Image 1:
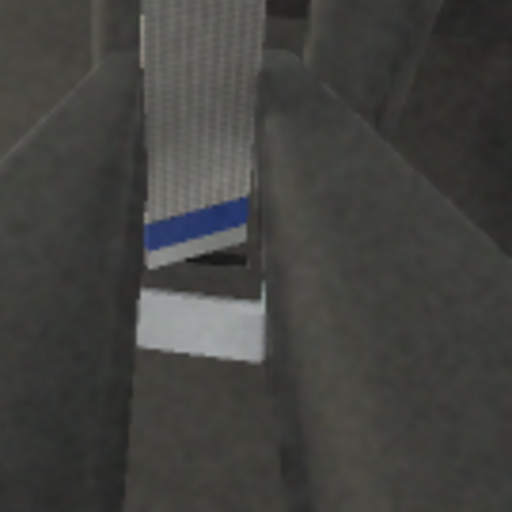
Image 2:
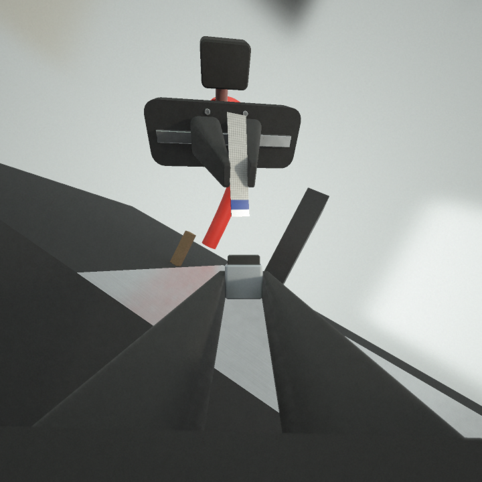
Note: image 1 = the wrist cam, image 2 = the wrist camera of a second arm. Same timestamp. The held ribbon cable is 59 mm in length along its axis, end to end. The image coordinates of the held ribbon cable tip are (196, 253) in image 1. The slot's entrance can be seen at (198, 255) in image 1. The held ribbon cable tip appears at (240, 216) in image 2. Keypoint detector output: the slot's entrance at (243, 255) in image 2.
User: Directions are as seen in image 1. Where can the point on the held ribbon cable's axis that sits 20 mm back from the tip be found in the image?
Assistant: (199, 158)
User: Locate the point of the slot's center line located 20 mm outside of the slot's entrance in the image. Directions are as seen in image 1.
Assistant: (194, 185)
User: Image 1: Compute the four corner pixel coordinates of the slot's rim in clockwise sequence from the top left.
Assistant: (152, 243), (246, 254), (245, 267), (149, 256)
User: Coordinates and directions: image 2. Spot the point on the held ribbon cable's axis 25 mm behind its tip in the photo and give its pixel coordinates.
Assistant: (238, 174)
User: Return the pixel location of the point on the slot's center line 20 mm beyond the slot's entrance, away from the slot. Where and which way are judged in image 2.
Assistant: (243, 219)
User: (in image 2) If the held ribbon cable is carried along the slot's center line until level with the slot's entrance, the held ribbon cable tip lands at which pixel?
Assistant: (240, 253)
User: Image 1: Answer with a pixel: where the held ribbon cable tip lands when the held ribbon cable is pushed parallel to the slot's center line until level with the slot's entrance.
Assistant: (201, 330)
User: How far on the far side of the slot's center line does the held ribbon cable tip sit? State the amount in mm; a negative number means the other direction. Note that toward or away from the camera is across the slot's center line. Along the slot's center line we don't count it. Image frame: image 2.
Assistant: 10.1
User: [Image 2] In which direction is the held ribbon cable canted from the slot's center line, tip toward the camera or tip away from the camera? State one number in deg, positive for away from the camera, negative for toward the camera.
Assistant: 4
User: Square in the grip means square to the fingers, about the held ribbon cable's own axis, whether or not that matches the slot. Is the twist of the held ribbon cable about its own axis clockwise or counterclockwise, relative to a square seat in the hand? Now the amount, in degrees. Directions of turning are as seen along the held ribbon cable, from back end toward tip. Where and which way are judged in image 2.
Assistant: counterclockwise, 18°
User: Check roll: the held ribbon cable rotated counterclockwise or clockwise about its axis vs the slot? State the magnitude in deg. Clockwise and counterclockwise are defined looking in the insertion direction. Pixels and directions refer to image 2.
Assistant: counterclockwise, 26°
